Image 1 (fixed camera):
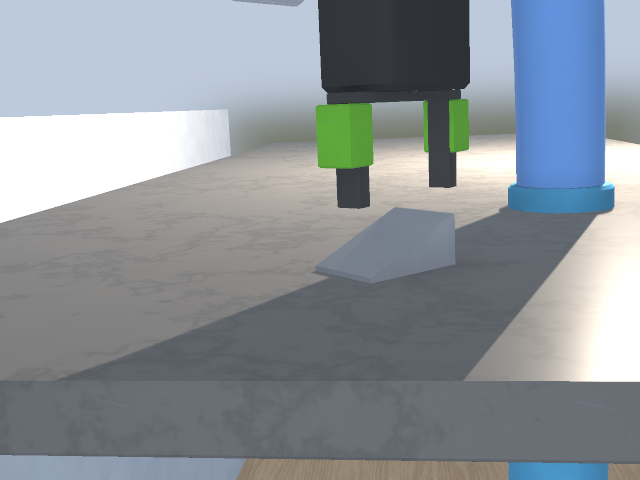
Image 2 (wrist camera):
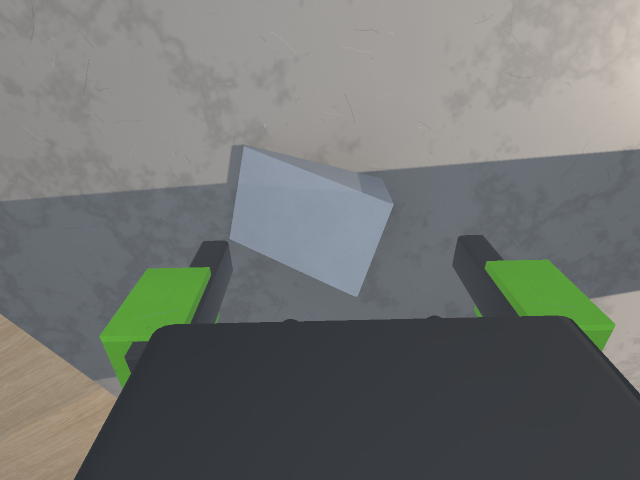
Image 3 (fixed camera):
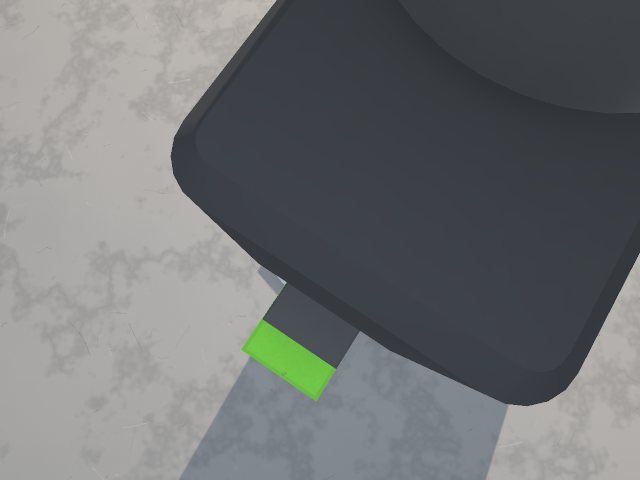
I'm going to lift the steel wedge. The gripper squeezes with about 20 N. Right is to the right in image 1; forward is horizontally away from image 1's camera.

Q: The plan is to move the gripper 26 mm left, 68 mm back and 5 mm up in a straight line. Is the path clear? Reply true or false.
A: true
